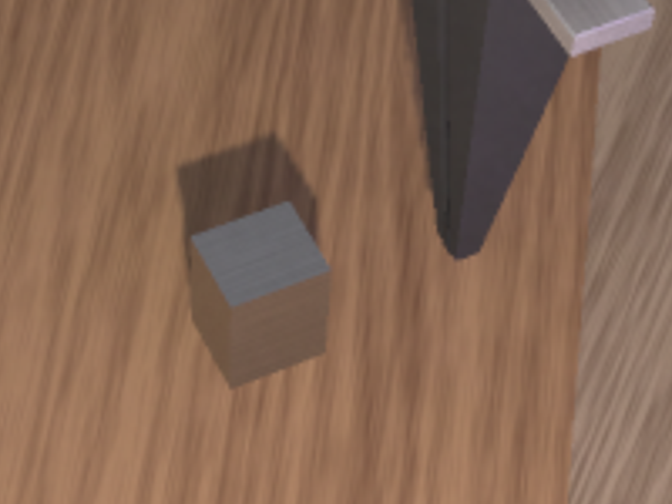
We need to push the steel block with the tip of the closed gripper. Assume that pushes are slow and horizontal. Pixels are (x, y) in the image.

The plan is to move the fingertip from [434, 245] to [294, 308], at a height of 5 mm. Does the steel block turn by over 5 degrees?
No

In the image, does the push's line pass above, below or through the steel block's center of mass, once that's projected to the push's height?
Through it

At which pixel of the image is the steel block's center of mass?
[259, 296]

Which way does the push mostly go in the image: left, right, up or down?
left
